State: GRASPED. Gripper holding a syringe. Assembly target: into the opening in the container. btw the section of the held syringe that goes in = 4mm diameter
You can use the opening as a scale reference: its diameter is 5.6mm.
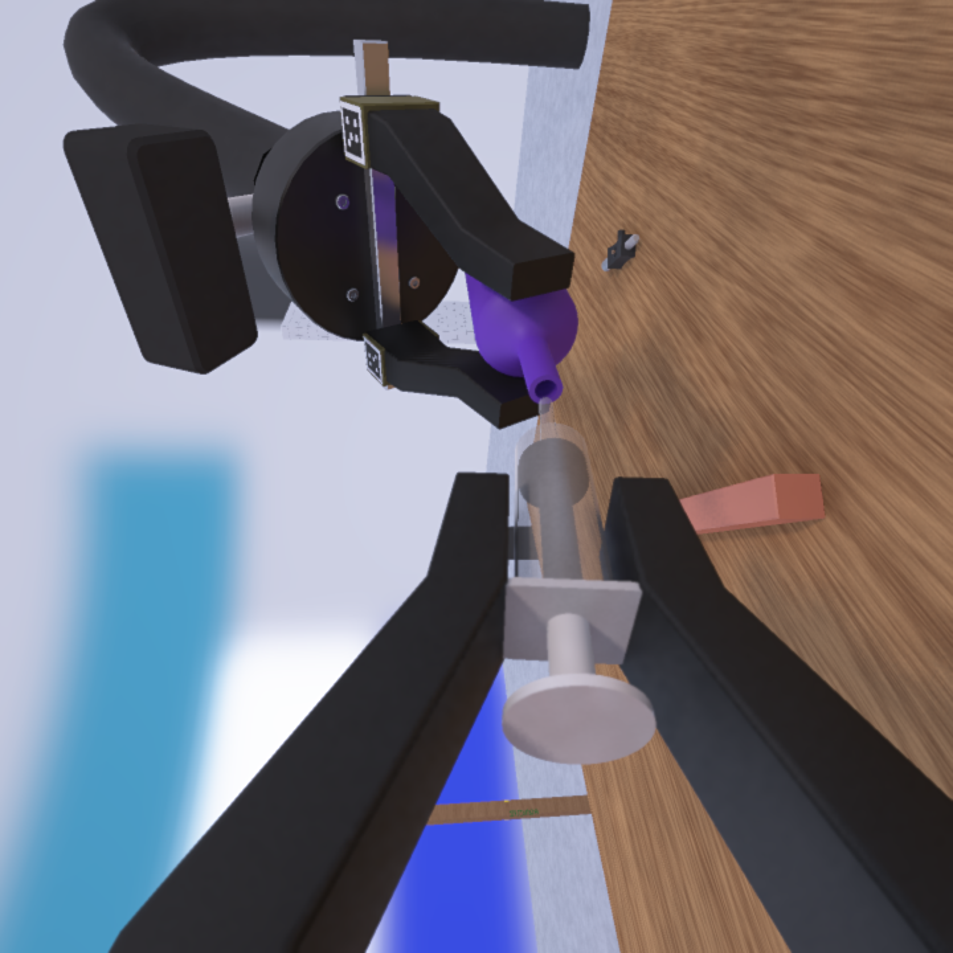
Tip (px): (545, 403)
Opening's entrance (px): (545, 389)
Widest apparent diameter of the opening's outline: 23 px
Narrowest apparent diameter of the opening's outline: 19 px
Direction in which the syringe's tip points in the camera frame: [0.06, -0.59, 0.80]
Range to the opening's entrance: 13.3 cm
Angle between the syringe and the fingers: 0.0°
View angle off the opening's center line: 34.1°
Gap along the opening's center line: 2 mm
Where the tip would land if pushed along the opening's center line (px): (544, 399)

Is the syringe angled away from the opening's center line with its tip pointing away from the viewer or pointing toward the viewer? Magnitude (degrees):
7.1° away

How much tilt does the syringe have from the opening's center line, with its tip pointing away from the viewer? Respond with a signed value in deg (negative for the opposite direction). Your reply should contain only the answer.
7.1

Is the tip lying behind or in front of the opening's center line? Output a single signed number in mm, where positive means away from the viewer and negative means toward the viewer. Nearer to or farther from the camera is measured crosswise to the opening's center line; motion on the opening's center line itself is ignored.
3

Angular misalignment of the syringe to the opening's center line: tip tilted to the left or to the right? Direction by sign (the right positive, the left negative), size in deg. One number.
5.6

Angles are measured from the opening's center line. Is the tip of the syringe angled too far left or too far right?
Too far right

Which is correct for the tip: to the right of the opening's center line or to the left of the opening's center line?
Left

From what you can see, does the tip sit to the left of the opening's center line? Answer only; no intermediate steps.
Yes
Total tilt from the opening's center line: 9.0°
